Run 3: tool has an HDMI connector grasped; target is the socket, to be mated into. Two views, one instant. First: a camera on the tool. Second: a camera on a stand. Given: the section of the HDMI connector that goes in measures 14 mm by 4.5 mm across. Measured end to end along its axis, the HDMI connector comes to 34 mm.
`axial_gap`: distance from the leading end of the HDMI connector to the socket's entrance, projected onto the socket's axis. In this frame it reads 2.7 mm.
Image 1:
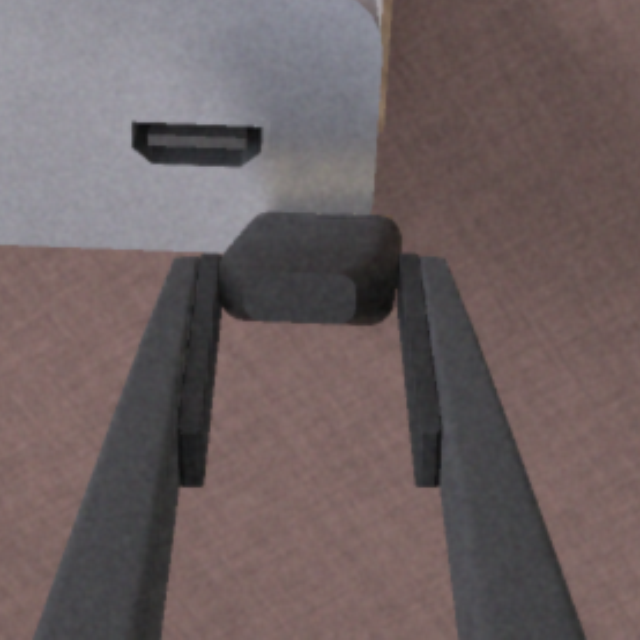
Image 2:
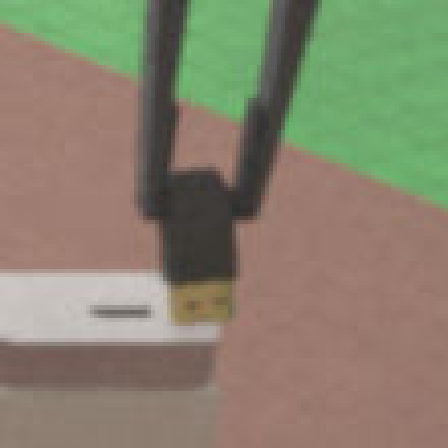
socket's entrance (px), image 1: (196, 144)
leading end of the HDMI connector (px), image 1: (330, 232)
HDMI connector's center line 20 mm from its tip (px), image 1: (314, 267)
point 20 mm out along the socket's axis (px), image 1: (182, 230)
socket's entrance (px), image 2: (121, 312)
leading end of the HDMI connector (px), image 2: (203, 322)
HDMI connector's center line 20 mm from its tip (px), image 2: (196, 231)
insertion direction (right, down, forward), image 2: [-0.07, 0.93, 0.36]
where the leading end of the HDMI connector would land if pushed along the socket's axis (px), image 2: (201, 332)
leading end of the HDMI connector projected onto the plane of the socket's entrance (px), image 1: (330, 221)
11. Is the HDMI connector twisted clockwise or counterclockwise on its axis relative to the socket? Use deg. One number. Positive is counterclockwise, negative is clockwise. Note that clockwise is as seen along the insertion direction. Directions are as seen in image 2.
+2.4
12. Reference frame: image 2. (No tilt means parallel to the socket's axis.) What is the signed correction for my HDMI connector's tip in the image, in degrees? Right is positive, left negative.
-12.5°
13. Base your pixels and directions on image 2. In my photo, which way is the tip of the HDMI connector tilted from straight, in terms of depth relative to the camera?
Toward the camera
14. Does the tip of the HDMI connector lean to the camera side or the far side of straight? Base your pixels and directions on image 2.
It leans to the camera side, by 15.2°.
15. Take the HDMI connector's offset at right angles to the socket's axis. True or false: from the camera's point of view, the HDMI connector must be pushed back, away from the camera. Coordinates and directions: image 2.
True
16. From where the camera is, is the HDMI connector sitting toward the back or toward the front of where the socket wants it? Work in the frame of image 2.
front
